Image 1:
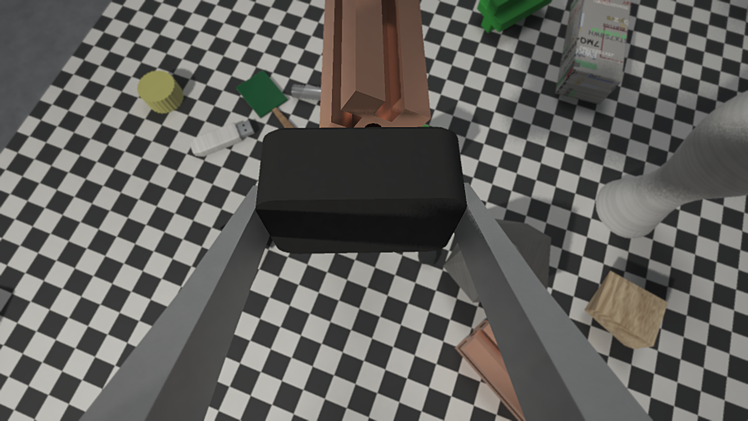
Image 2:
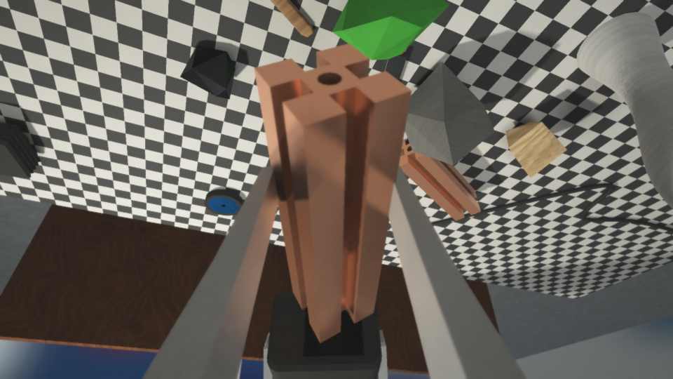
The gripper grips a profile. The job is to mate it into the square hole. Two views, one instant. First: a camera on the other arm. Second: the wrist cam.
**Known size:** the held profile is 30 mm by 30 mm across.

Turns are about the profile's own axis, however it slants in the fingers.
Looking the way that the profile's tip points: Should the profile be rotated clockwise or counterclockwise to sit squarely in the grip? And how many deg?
29° clockwise
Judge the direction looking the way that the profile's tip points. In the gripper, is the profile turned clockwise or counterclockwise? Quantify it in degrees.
29° counterclockwise
